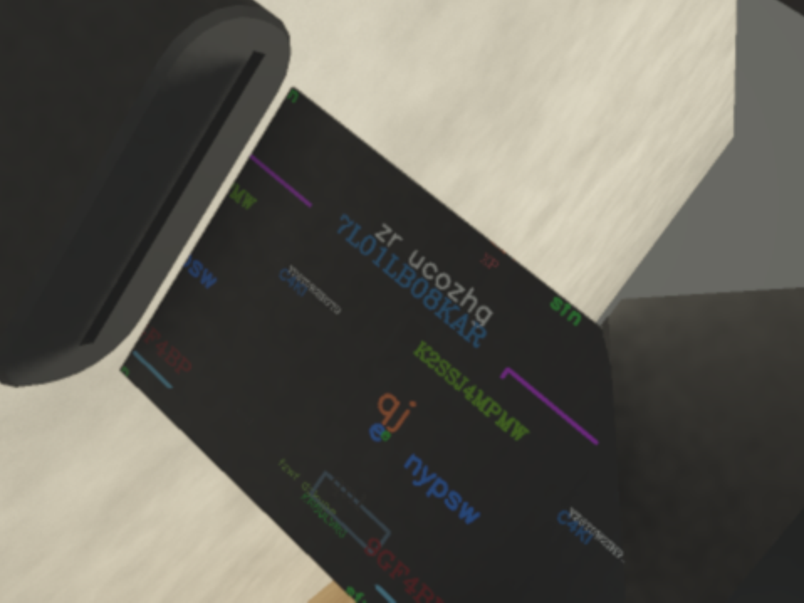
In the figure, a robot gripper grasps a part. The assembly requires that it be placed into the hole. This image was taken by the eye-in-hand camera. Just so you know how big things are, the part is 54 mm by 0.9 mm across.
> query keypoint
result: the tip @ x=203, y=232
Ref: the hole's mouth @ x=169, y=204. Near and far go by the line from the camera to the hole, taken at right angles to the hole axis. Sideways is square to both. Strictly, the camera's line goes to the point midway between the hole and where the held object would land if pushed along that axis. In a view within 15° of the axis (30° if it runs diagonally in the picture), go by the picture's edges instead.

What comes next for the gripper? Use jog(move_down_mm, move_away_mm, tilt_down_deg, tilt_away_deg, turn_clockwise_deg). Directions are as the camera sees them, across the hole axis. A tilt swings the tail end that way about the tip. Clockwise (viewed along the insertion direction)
jog(0.1, -0.1, 0, 0, 0)

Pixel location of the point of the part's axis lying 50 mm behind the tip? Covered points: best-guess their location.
x=447, y=448

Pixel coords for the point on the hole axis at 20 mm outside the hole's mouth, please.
x=258, y=282

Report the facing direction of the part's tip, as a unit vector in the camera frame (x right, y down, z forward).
[-0.78, -0.59, 0.24]

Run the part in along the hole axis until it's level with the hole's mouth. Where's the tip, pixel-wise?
x=170, y=204

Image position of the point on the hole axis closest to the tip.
x=202, y=232
